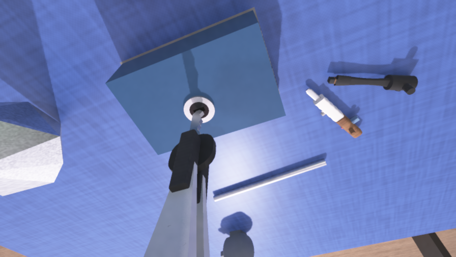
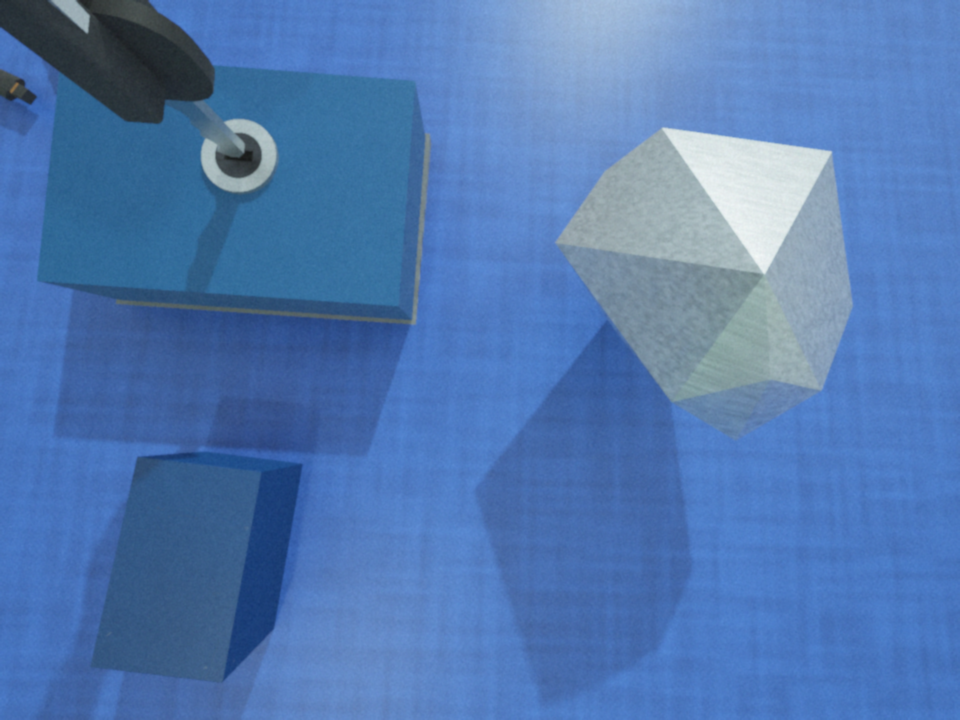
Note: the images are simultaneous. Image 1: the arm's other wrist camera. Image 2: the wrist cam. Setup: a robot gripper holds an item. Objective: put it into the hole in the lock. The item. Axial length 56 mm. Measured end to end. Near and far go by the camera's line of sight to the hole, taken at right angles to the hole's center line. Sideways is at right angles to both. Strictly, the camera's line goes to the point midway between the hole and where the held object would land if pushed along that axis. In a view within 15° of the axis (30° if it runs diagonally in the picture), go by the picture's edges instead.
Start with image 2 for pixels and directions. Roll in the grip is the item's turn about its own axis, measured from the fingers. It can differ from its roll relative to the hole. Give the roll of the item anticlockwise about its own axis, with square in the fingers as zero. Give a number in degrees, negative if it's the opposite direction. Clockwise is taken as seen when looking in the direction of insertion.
0

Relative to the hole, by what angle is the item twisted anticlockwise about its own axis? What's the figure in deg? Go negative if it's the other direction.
0
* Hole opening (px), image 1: [199, 110]
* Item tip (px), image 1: [199, 111]
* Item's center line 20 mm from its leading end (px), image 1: [196, 129]
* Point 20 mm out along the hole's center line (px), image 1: [196, 127]
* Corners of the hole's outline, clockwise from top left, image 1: [192, 110], [203, 106], [205, 110], [194, 114]
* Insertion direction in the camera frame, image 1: [0.00, -0.58, 0.82]
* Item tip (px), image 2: [235, 152]
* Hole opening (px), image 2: [238, 155]
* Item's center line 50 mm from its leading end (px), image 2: [106, 26]
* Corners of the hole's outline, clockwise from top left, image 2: [225, 149], [253, 151], [252, 161], [224, 159]
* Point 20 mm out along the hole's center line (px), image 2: [200, 118]
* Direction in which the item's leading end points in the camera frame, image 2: [-0.02, 0.04, 1.00]
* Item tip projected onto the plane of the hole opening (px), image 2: [238, 155]
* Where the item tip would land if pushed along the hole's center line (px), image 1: [199, 110]
